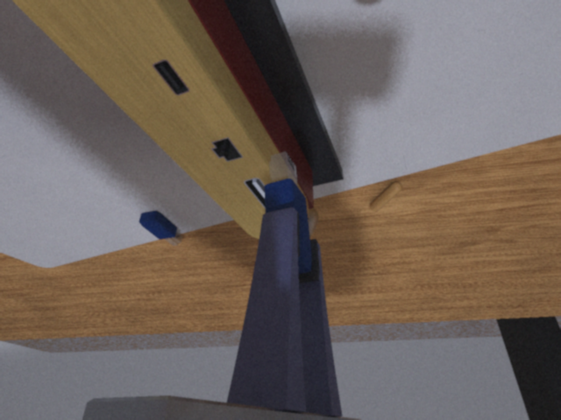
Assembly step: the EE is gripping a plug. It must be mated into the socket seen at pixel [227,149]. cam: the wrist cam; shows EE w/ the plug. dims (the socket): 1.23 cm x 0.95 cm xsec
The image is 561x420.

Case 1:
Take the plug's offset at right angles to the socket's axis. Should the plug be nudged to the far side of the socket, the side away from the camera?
Yes
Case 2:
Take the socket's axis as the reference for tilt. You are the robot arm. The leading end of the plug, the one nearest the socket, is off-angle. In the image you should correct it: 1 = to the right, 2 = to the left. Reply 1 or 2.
1
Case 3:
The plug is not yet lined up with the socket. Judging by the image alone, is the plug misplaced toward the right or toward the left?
Toward the right
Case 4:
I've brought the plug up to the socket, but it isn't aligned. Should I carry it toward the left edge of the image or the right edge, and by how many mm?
The left edge, 24 mm
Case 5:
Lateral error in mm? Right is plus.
24 mm
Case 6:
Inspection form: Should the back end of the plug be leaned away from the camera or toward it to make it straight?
The back end should be leaned 5.1° toward the camera.
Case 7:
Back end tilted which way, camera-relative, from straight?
Away from the camera.
